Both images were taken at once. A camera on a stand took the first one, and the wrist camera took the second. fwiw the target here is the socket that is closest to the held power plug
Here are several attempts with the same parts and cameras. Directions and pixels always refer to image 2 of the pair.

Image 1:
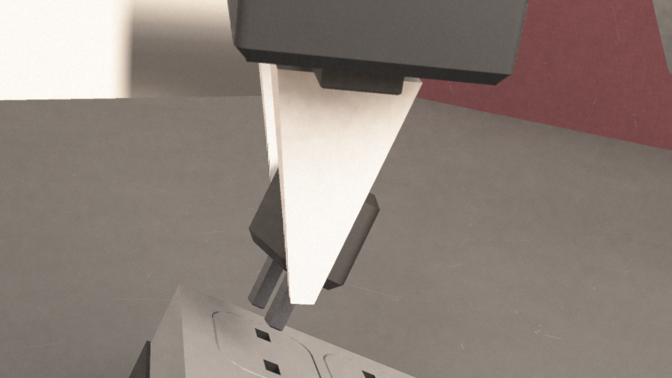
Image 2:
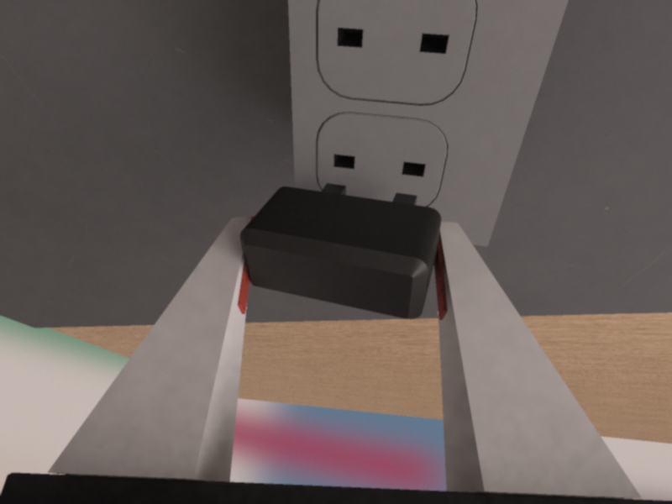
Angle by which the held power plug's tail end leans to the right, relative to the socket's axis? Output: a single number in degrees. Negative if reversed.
-8

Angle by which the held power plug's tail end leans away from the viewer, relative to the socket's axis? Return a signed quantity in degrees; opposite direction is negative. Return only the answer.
-1
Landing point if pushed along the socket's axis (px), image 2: x=374, y=179

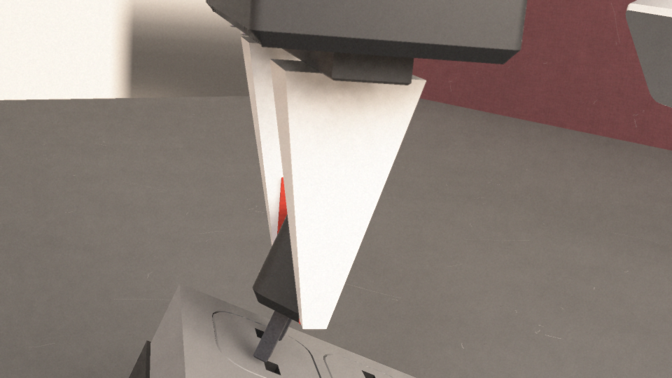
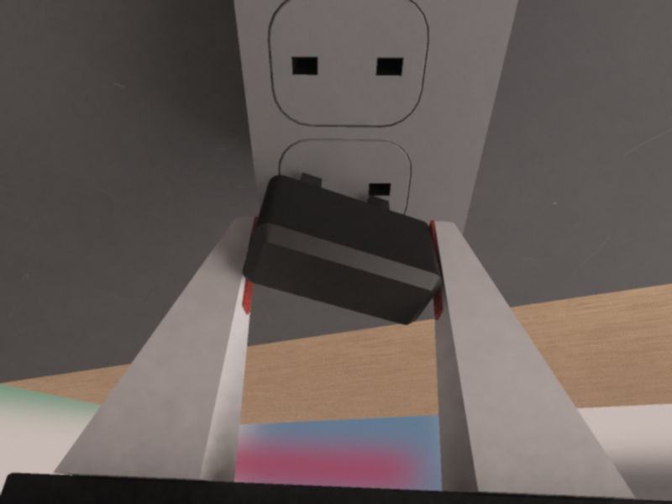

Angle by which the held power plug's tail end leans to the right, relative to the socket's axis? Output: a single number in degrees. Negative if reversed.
0

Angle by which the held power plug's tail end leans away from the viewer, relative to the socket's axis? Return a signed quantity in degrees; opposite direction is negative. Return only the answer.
1
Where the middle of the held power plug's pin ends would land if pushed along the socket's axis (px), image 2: x=344, y=189

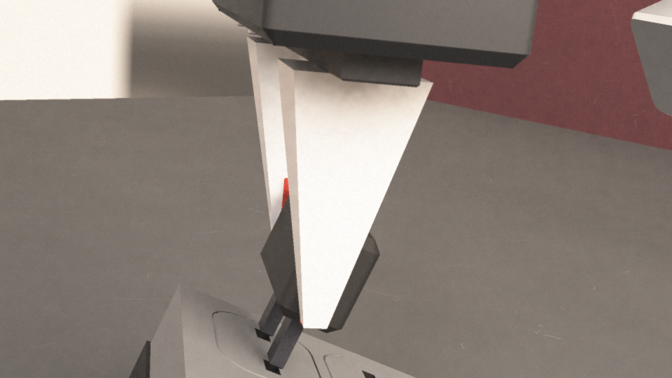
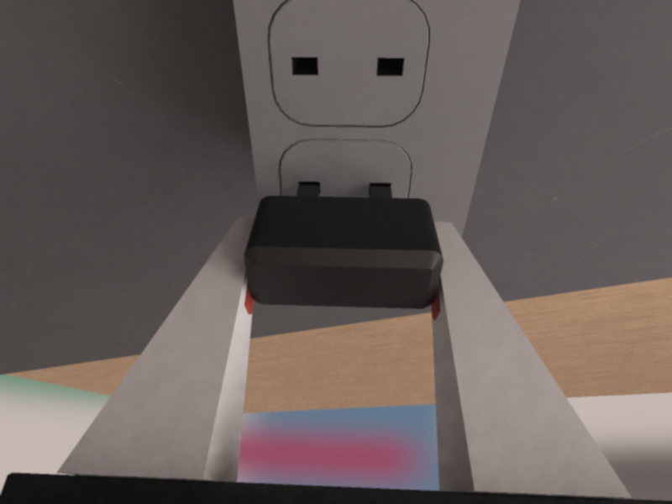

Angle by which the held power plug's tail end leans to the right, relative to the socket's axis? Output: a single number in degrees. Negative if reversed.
0

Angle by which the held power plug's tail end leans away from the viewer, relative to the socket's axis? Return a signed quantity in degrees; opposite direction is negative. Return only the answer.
0
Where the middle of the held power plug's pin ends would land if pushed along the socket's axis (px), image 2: x=344, y=188

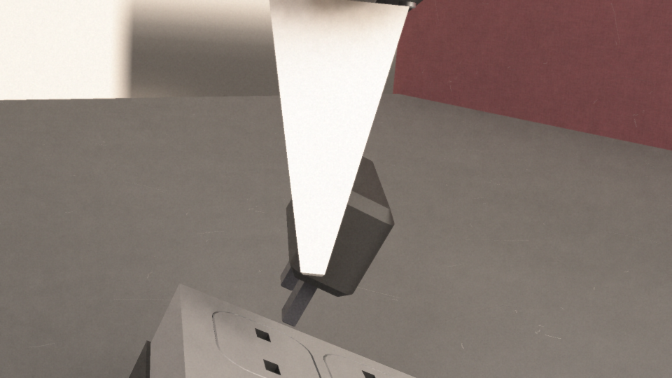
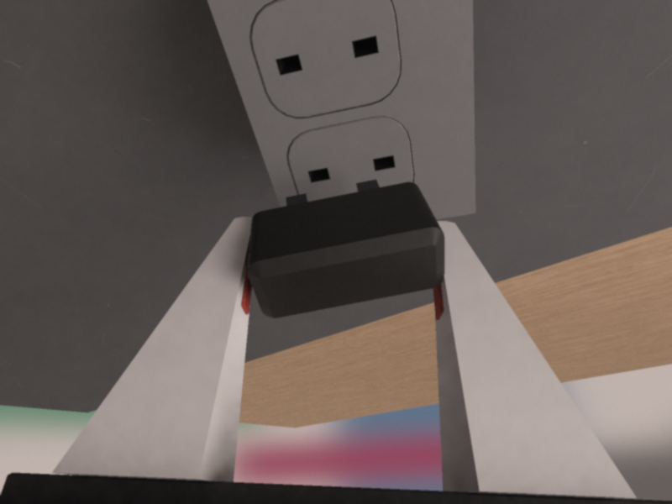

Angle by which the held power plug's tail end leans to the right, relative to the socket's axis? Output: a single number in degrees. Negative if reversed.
8

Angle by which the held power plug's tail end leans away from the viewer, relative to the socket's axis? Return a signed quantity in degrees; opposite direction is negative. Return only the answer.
-3
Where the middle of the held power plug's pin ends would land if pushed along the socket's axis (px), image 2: x=333, y=171
